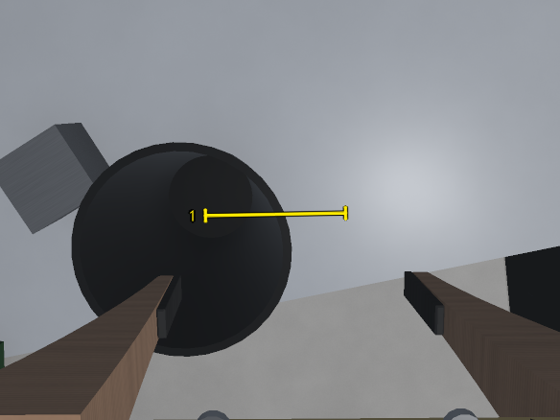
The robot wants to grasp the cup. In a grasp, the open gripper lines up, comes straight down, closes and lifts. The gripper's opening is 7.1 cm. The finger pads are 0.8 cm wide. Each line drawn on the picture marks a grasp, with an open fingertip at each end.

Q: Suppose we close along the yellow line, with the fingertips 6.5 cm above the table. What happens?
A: It's held firmly, and lifts cleanly.
